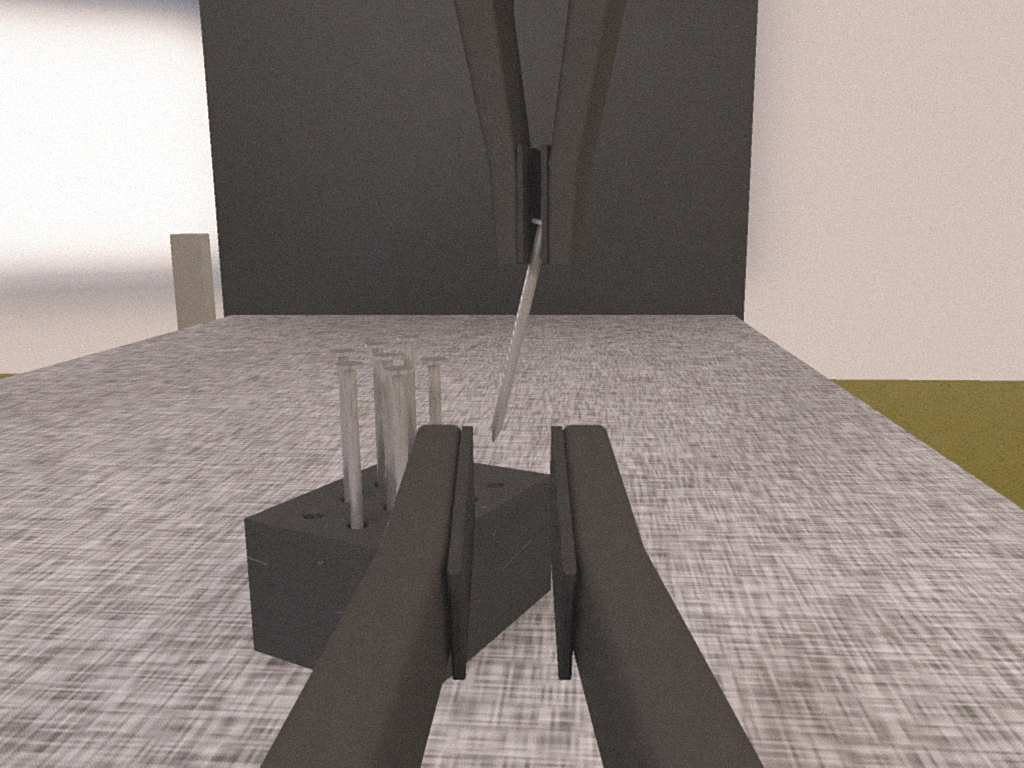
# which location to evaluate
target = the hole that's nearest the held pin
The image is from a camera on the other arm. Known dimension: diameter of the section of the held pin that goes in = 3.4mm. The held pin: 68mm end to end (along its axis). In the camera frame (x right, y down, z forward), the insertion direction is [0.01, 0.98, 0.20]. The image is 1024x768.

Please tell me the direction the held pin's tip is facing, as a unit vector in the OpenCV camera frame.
[-0.22, 0.94, 0.27]
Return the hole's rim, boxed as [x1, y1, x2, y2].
[486, 481, 504, 487]
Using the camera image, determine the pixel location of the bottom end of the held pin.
(493, 442)
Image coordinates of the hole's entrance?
(495, 484)
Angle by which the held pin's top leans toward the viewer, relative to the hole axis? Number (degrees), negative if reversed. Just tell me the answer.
5
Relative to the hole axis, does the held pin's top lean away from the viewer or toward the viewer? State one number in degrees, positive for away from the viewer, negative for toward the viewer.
-5
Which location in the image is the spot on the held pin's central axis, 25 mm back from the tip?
(511, 365)
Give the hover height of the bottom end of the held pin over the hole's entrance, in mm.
15
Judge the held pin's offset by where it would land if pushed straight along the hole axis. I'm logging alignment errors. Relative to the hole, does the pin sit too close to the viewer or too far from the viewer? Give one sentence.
It sits too close to the viewer.
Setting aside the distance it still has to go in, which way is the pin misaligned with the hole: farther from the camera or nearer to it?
Nearer
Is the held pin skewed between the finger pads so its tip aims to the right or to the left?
Left
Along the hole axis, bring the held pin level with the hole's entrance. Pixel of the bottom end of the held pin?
(493, 488)
